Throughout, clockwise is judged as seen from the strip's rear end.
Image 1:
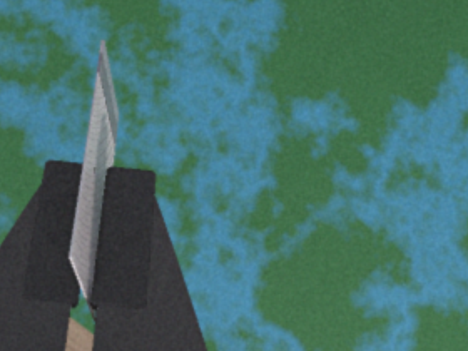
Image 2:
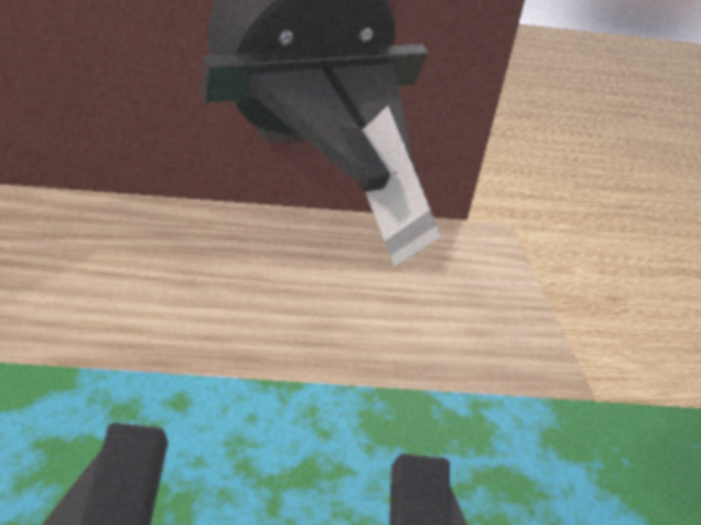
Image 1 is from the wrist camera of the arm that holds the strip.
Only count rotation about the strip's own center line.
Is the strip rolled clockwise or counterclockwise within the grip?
Counterclockwise
